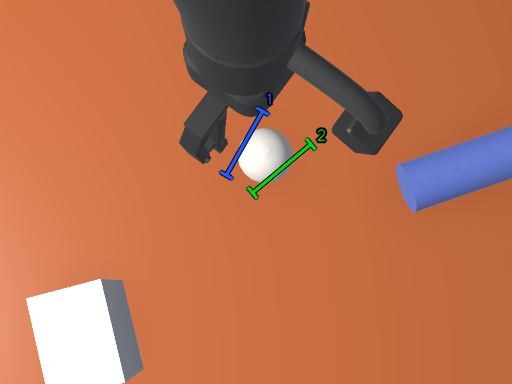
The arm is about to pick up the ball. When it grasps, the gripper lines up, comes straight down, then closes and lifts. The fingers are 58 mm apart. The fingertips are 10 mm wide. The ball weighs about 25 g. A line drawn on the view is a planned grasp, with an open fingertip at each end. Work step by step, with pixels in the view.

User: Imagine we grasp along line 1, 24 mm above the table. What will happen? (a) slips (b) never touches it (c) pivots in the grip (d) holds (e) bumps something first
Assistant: Open fingertips: (226, 175) and (262, 111)
Way in: clear.
The fingers overlap it by 14 mm from their tips.
They meet a corner or a slope.
That's too steep for friction to hold.
Answer: a
